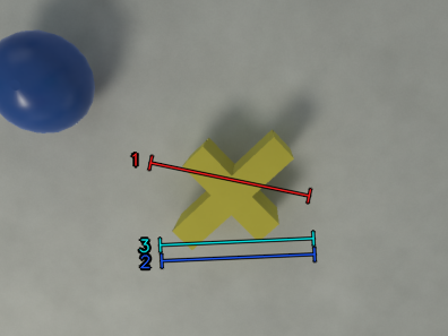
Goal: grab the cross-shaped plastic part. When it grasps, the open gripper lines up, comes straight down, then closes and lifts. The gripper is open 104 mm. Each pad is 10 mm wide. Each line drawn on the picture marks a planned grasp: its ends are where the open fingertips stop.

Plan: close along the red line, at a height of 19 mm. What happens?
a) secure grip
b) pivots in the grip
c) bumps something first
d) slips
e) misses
a
